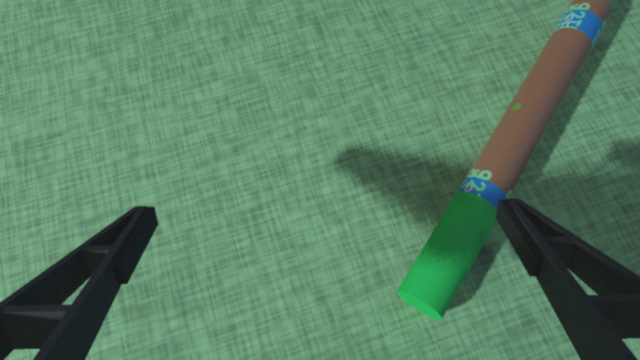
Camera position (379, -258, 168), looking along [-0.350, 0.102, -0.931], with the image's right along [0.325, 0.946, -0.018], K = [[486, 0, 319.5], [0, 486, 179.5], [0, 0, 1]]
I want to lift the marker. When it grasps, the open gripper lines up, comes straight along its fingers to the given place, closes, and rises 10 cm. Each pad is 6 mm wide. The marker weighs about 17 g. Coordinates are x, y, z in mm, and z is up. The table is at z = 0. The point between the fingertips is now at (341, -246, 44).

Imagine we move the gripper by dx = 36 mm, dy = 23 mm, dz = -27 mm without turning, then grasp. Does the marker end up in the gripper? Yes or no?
No

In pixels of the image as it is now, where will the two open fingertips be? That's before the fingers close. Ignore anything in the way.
(287, 325) and (593, 319)

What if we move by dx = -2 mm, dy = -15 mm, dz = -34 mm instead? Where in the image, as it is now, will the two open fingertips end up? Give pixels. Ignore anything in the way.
(145, 253) and (419, 248)
